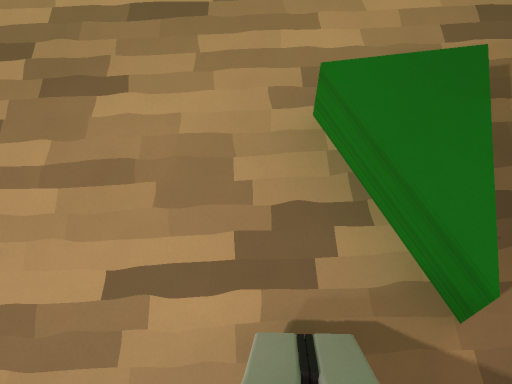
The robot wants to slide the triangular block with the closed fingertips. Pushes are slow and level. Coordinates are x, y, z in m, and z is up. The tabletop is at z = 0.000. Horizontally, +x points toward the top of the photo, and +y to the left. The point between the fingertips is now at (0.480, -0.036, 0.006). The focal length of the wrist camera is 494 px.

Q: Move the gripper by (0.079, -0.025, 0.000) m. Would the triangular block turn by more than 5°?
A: Yes.

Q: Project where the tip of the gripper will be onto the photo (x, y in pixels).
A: (371, 98)

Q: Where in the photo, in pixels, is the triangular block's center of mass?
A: (418, 145)

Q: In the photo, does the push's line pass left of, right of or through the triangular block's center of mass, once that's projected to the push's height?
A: Left of it
